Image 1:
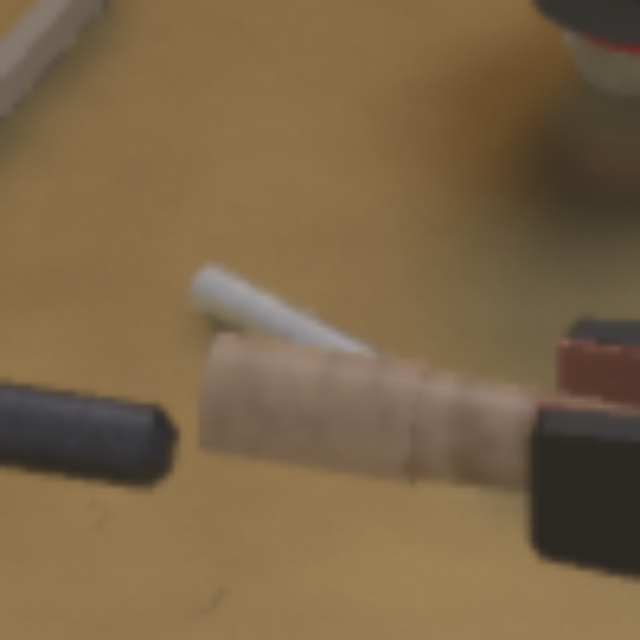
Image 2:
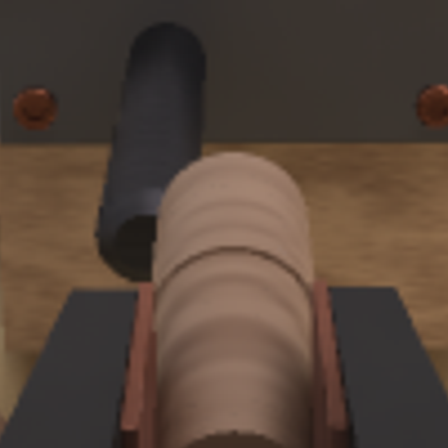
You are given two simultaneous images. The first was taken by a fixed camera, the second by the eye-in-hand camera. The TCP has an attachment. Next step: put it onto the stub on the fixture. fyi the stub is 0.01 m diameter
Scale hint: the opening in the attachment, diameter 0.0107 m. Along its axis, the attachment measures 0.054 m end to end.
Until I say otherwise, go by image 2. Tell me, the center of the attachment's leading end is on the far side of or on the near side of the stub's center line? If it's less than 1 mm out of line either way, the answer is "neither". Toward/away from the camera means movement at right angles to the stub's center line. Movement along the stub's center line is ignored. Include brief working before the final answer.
Image 2: leading end at [233, 223], stub at [145, 243]
Image 1: leading end at [211, 392], stub at [171, 450]
Let g be the gap along the axis, d the offset away from image 2's camera, and s the offset to the right in image 2
s ≈ 8.2 mm
In image 2 it looks -2.9 mm out along the axis: 0.36 g + 0.93 d - 0.06 s = -2.9
In image 1 it looks 3.5 mm out along the axis: 0.98 g + 0.11 d + 0.17 s = 3.5
Solving: g = 2.6 mm, d = -3.6 mm
Answer: Near side
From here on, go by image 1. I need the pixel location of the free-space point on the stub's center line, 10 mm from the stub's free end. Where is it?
[256, 464]
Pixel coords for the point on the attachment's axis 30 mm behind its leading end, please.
[466, 431]
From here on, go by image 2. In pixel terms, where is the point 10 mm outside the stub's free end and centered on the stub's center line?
[140, 282]
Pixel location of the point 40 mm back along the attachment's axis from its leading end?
[234, 409]
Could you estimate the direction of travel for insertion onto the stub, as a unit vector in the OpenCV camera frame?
[-0.01, -0.39, 0.92]
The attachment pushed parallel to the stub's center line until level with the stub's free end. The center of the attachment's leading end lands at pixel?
[232, 214]
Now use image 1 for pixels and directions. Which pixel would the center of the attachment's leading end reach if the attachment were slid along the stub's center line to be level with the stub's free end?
[189, 389]
